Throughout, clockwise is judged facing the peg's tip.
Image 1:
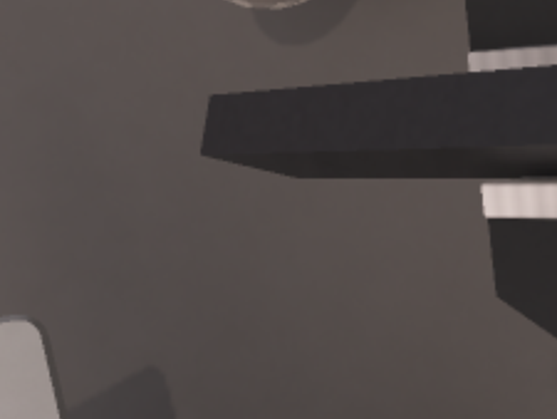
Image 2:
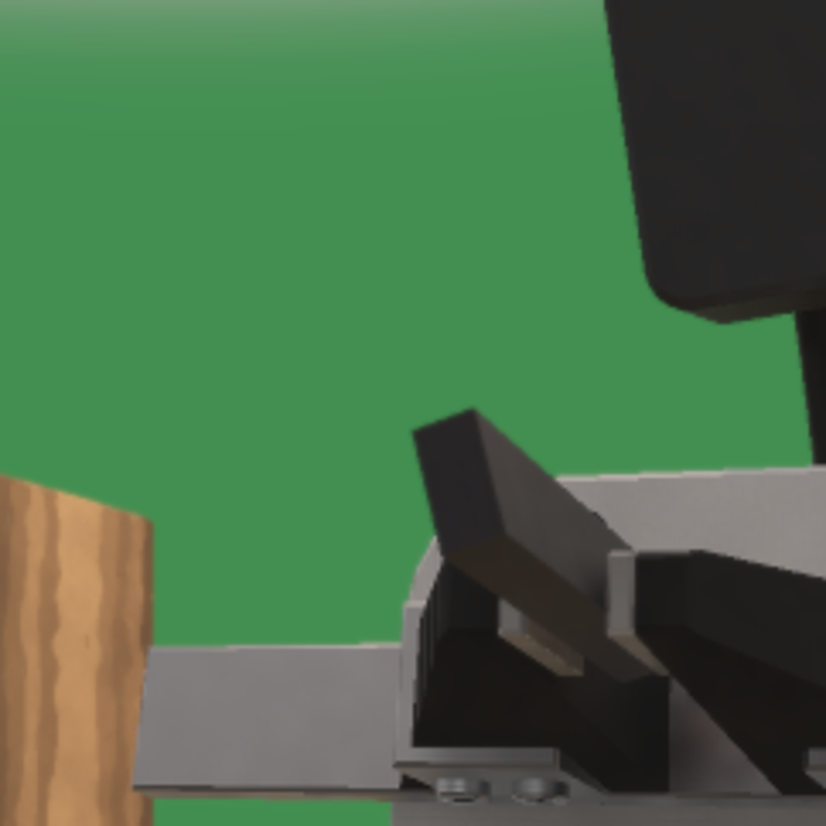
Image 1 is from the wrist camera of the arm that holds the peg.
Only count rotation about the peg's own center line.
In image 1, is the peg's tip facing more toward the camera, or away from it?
away

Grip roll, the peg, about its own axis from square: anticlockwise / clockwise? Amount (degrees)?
anticlockwise, 18°
